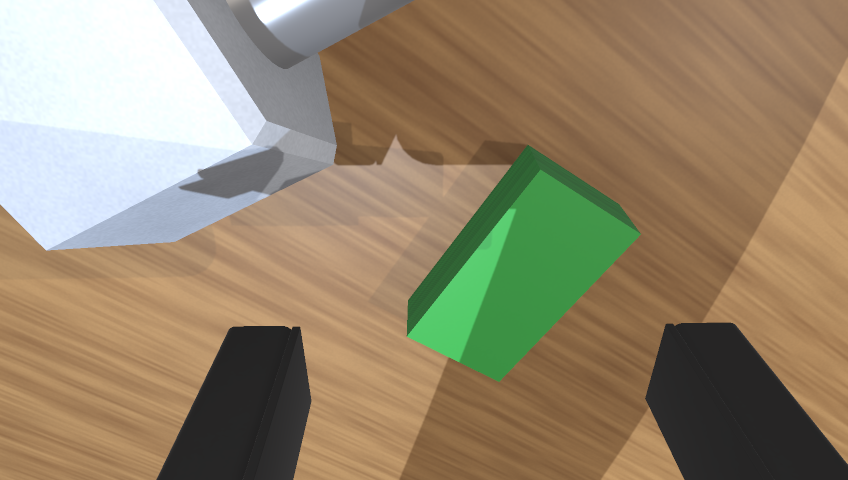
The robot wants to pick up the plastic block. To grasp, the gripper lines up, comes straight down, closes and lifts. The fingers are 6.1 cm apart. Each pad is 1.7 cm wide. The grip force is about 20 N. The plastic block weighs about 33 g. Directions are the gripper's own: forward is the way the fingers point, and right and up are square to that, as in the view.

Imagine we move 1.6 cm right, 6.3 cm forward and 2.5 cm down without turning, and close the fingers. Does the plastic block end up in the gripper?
Yes.

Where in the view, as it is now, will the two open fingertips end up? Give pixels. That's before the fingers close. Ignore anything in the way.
(408, 279) and (611, 277)

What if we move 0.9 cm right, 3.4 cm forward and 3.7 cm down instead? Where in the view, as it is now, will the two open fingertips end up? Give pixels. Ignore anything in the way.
(380, 382) and (611, 380)

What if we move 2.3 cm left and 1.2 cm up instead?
(159, 309) and (531, 306)
